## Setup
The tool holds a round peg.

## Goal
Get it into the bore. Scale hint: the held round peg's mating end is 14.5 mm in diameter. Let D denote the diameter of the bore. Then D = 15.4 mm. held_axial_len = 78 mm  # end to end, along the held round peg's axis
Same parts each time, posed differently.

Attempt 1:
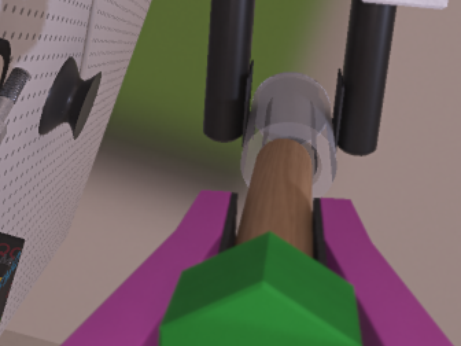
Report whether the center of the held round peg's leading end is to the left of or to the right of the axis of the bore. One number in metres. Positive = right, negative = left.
-0.0013
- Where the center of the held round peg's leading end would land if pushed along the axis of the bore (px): [284, 158]
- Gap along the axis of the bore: 0.0038 m

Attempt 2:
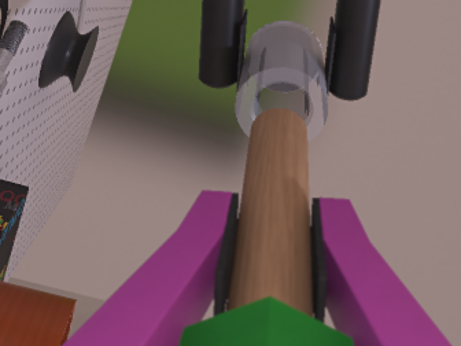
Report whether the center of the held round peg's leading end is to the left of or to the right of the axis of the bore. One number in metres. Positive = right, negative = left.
-0.0004
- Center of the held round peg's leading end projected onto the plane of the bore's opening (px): [280, 109]
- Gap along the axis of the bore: 0.0118 m

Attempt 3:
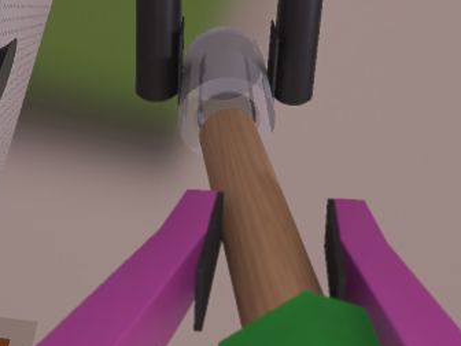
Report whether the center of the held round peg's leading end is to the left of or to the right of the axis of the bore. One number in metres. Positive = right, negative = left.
0.0000
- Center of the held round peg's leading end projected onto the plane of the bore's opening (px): [227, 121]
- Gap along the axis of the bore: 0.0057 m

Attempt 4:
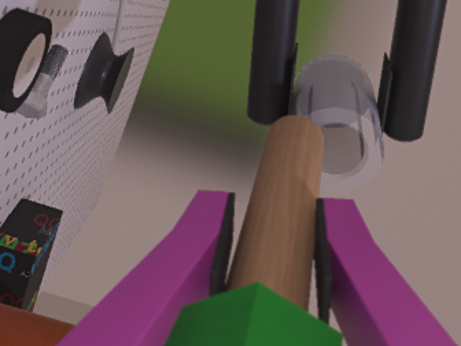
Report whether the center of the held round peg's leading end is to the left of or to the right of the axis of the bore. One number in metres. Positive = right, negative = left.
-0.0102
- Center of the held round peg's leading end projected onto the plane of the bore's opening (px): [296, 134]
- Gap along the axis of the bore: 0.0033 m

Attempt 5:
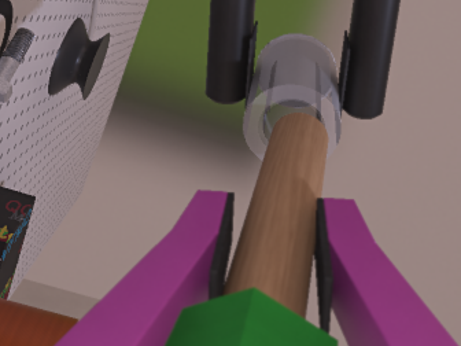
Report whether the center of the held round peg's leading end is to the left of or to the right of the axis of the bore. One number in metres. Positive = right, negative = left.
0.0022
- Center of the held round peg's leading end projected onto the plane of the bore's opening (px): [300, 132]
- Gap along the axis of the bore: 0.0028 m

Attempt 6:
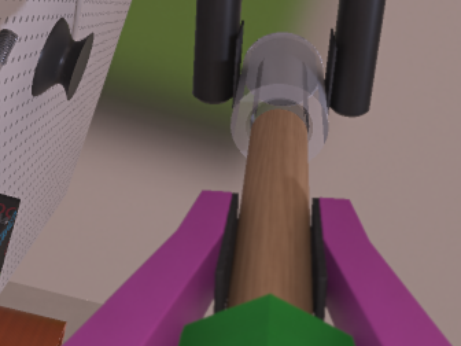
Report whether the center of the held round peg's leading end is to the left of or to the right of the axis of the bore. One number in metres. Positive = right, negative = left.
0.0000
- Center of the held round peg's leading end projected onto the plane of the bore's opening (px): [279, 128]
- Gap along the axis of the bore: 0.0030 m

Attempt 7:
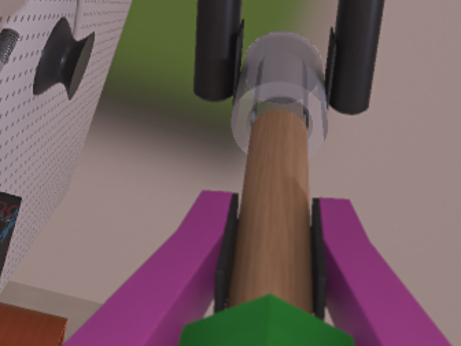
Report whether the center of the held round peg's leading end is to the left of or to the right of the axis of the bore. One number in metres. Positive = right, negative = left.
0.0000
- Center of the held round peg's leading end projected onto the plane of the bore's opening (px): [279, 125]
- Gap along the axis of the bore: 0.0044 m
